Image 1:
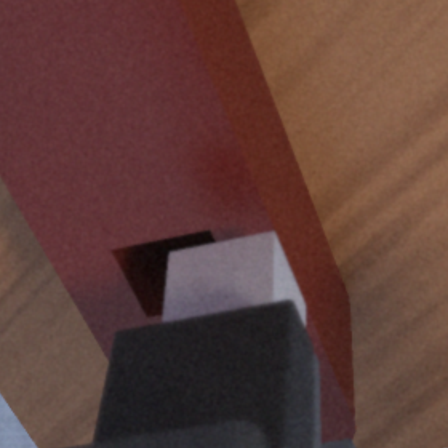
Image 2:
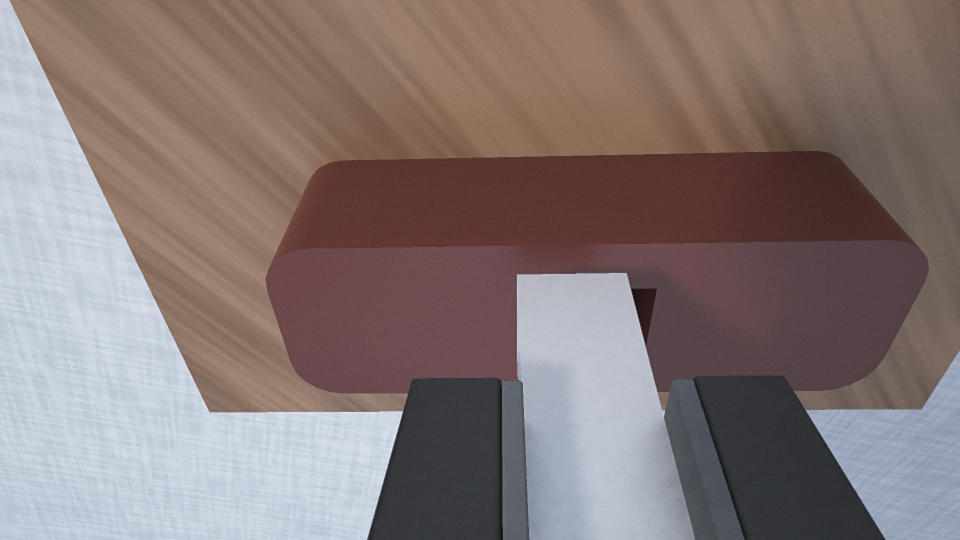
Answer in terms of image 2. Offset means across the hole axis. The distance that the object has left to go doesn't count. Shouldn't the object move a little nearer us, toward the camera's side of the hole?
No
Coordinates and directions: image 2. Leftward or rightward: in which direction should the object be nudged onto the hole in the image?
Rightward
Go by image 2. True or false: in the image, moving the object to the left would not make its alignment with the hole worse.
False
